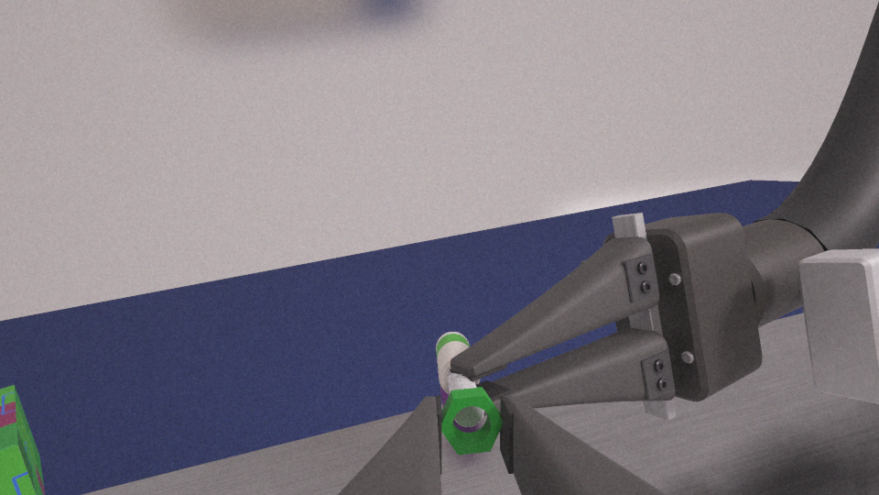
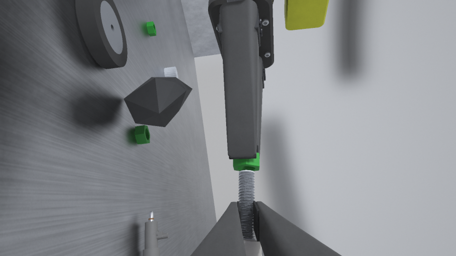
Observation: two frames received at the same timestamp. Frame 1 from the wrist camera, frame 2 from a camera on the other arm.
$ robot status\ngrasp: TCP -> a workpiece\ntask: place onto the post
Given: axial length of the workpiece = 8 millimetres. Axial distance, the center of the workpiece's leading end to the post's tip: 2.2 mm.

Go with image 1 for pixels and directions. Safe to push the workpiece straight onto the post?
Yes. It's lined up and straight, so slide it straight on.
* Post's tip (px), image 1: (468, 411)
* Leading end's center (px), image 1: (469, 414)
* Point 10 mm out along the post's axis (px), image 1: (471, 424)
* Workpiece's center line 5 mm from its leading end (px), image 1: (470, 420)
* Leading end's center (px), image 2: (246, 168)
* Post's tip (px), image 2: (246, 172)
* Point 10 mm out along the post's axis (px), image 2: (246, 156)
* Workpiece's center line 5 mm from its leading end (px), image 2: (246, 160)
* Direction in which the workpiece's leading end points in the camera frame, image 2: [-0.03, 0.91, -0.41]
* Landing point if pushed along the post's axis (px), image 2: (246, 171)
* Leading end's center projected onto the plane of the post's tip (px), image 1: (468, 412)
